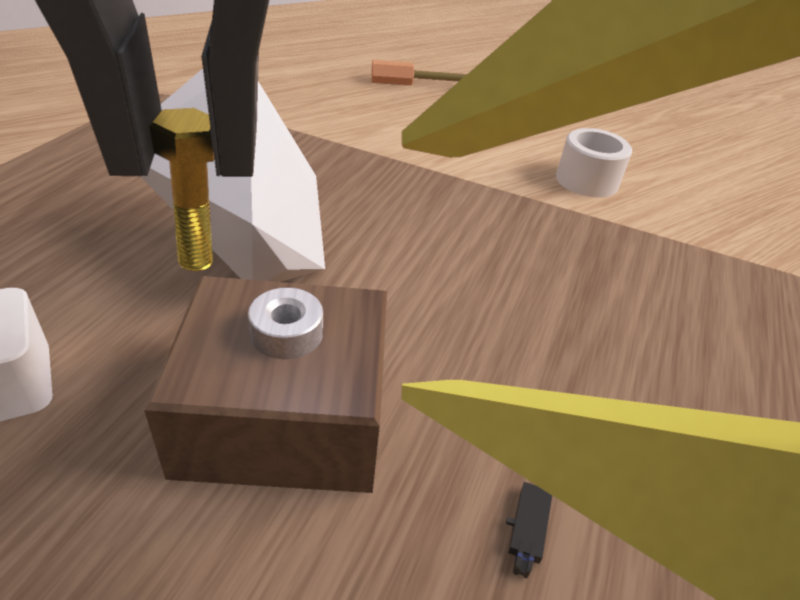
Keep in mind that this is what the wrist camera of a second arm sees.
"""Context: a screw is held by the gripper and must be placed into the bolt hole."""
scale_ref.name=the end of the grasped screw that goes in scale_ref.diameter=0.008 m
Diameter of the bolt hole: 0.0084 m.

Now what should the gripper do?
Tilt the screw's upper end 4 degrees left, pivoting on its bottom. Shift the screw 21 mm right and 2 mm farther from the camera. Then push it straight in.
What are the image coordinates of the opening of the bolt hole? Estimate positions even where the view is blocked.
(285, 310)
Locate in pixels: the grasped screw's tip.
(195, 262)
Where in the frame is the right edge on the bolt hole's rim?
(300, 308)
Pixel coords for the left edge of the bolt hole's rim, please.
(270, 312)
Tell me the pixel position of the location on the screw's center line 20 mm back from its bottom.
(190, 189)
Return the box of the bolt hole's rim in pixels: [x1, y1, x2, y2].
[270, 300, 301, 320]
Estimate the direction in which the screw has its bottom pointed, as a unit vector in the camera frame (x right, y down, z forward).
[-0.16, 0.75, 0.64]
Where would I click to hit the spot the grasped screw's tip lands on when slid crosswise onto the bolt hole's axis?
(282, 250)
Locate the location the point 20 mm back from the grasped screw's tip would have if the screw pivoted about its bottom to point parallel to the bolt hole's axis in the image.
(183, 190)
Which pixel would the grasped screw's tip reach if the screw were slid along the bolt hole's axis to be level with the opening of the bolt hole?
(206, 324)
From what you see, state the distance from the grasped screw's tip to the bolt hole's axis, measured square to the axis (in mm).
21
